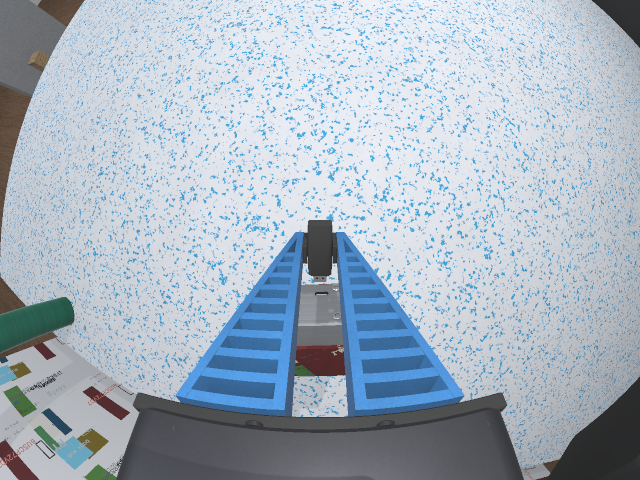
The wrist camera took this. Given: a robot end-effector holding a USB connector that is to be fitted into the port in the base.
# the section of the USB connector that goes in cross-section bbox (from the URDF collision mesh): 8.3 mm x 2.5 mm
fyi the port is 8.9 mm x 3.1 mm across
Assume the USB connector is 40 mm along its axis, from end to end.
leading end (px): (319, 281)
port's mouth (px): (321, 293)
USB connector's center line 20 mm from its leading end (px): (319, 254)
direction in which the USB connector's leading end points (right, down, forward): [0.00, 0.87, 0.50]
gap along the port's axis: 10.6 mm
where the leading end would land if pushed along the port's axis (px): (321, 292)
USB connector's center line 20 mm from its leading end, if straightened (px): (317, 256)

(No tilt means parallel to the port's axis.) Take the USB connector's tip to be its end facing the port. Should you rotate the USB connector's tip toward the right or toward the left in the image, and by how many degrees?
Toward the right, 5°

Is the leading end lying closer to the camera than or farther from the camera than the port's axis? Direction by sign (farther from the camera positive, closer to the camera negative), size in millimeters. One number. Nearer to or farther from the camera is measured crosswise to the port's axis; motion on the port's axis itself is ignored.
+0.9

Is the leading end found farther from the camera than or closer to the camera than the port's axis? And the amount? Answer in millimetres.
0.9 mm farther

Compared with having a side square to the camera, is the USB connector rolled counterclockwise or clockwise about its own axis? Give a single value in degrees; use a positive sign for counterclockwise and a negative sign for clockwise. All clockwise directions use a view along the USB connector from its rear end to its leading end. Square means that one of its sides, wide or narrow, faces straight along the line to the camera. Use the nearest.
0

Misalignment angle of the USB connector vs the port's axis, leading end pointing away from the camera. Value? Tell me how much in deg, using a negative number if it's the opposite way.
-6
